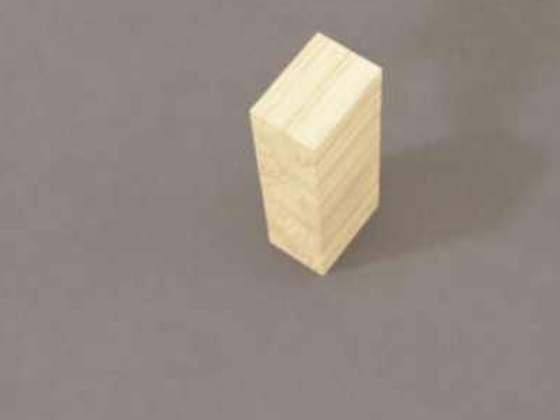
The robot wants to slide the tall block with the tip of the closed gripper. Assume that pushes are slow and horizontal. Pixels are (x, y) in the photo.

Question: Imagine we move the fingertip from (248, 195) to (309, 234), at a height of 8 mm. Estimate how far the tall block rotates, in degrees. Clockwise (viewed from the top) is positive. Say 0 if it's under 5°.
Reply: -36
